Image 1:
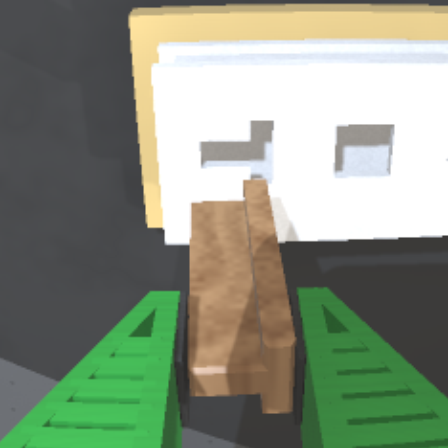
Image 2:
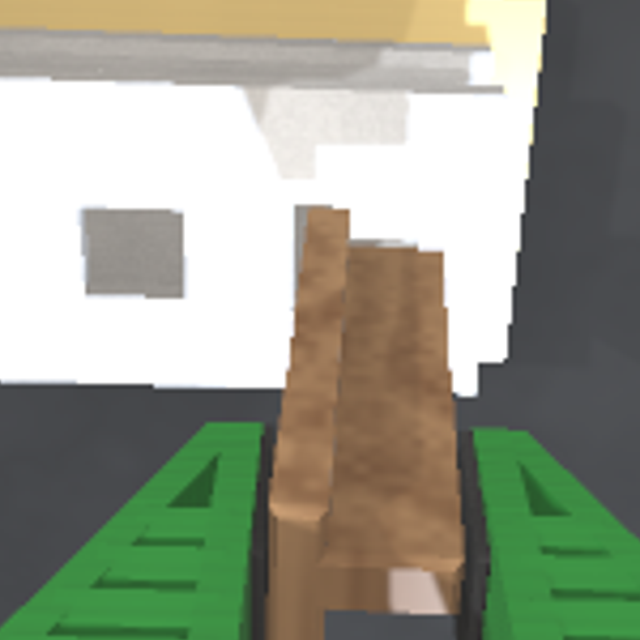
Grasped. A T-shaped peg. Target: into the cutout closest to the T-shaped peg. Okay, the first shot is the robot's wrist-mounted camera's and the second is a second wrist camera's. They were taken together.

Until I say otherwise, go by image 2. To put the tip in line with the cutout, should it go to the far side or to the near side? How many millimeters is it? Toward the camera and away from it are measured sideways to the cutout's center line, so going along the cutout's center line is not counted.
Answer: far side, 6.1 mm

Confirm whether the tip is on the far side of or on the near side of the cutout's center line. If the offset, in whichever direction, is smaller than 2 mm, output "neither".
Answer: near side

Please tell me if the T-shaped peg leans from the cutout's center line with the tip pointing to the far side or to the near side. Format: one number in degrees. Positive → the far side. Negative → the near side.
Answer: 0

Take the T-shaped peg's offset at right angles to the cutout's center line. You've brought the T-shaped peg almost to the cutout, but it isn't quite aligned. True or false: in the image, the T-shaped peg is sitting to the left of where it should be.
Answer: False

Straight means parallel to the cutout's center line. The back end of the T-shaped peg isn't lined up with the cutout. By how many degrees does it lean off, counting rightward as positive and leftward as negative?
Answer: -2°

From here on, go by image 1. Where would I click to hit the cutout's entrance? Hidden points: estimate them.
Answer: (236, 154)

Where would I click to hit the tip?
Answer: (228, 211)

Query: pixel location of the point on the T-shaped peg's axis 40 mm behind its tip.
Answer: (240, 358)

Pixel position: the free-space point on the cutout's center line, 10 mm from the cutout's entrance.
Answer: (237, 178)

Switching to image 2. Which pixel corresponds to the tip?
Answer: (374, 266)

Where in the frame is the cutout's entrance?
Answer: (354, 260)

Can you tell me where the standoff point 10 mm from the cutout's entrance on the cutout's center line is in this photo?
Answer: (354, 307)

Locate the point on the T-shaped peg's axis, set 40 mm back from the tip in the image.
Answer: (365, 538)

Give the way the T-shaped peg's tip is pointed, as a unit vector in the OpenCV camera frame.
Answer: [0.03, -0.47, 0.88]

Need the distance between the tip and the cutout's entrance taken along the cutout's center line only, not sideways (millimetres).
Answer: 11.6 mm

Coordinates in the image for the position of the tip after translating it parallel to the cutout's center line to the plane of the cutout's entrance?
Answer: (371, 214)

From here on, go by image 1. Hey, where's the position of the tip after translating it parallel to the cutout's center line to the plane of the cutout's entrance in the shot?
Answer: (228, 181)
